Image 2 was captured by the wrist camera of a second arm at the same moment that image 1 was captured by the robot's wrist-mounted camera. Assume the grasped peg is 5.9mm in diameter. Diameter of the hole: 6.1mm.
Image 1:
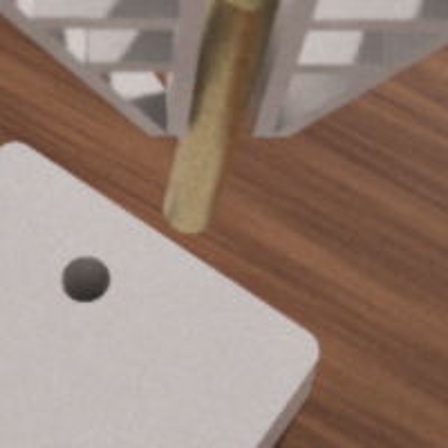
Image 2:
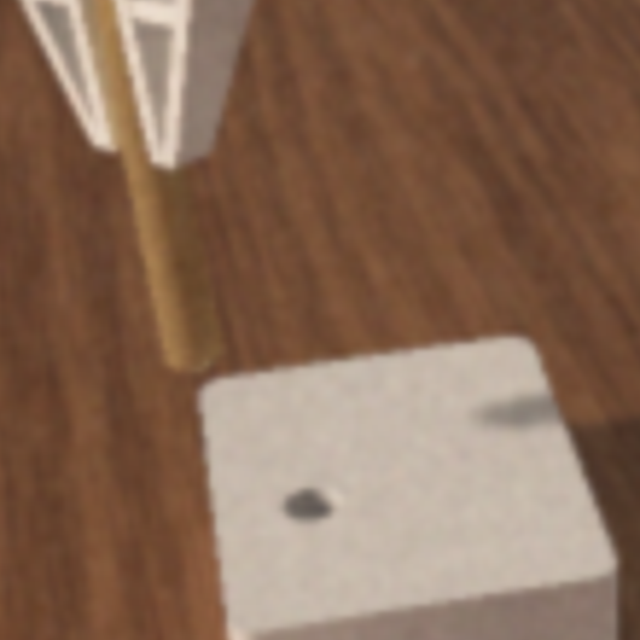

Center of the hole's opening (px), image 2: (311,503)
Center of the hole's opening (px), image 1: (85,279)
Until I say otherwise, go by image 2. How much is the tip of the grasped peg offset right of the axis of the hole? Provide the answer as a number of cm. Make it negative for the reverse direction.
-0.99
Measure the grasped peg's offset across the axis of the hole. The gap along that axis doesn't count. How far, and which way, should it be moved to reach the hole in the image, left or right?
9.9 mm right
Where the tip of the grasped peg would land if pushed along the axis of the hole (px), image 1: (190,256)
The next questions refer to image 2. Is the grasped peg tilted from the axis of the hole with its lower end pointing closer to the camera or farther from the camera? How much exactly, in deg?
Closer, 5°
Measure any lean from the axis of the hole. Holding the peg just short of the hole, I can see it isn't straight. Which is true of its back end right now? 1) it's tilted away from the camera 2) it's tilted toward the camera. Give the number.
1
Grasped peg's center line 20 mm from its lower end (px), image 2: (159,180)
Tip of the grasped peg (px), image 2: (196,360)
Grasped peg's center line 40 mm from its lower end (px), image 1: (237,23)
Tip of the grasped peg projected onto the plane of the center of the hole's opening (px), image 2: (212,473)
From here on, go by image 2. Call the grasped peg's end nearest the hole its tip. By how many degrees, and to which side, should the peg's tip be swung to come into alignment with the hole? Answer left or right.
4 degrees, left
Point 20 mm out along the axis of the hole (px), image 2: (292,335)
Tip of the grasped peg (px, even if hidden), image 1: (188,211)
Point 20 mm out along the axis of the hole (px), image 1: (69,214)
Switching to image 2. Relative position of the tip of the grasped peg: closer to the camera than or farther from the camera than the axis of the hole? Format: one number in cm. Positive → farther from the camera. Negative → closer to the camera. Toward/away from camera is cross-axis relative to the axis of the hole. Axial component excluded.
0.86
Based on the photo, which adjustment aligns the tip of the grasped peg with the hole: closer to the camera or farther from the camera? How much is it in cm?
Closer, 0.86 cm
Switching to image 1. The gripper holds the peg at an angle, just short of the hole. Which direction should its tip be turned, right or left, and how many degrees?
Right, 7 degrees
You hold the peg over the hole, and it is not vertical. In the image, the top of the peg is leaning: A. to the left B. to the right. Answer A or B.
B
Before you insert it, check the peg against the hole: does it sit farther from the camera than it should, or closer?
Farther
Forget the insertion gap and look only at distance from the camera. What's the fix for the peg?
Move it toward the camera.
